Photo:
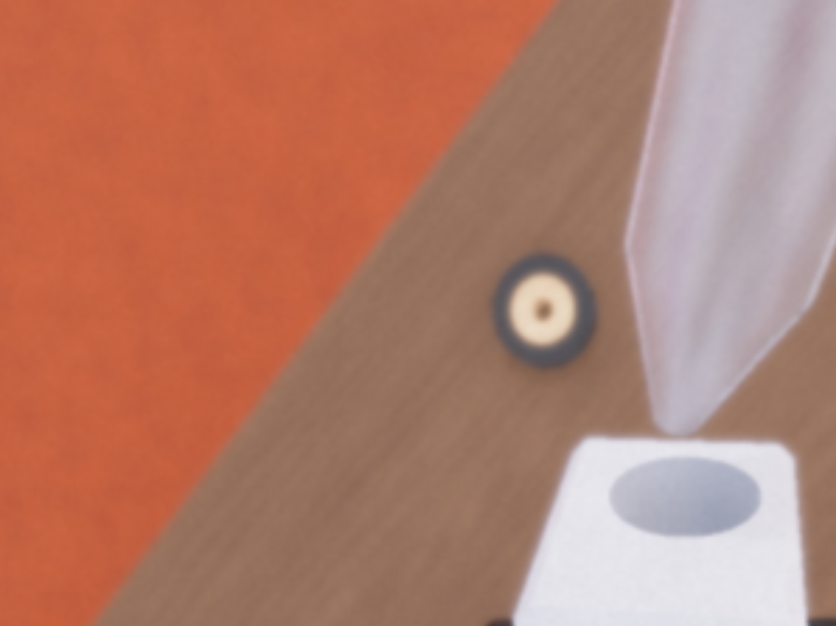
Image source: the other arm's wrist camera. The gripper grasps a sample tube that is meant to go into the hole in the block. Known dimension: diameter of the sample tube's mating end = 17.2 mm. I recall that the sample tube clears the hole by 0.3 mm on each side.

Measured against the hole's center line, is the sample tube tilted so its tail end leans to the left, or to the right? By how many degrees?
Right, 15.0 degrees
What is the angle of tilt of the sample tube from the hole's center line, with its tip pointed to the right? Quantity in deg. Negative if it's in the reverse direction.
-15.0
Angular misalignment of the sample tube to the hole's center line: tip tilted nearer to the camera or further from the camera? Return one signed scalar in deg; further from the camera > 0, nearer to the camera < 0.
+2.5
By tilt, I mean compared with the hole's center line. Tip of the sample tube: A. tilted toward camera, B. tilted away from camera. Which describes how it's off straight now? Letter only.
B
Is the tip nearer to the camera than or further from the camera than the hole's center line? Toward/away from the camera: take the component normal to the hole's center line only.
Nearer
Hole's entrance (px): [684, 494]
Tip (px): [674, 424]
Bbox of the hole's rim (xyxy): [608, 456, 761, 538]
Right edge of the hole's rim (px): [761, 494]
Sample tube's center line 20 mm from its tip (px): [737, 212]
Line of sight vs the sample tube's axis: 62.0 degrees
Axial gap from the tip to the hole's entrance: 10.5 mm
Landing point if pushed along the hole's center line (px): [674, 511]
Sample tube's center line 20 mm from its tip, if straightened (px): [675, 201]
